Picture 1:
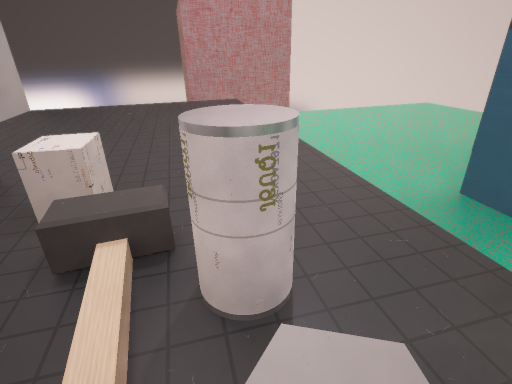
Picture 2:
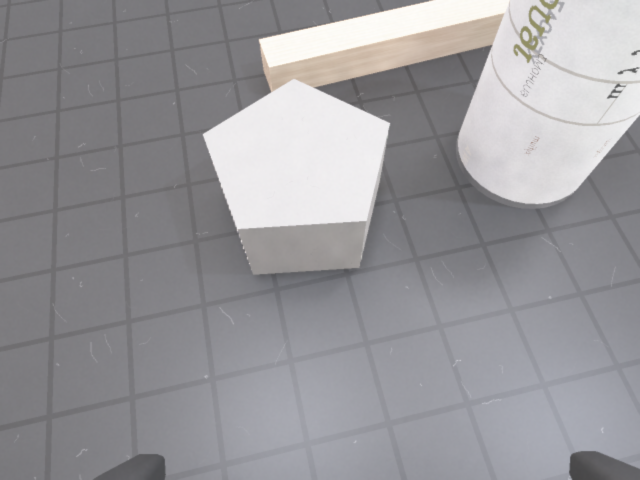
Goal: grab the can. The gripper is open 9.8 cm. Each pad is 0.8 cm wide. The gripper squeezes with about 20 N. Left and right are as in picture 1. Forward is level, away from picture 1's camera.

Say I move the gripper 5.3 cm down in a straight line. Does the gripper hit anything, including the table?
No.
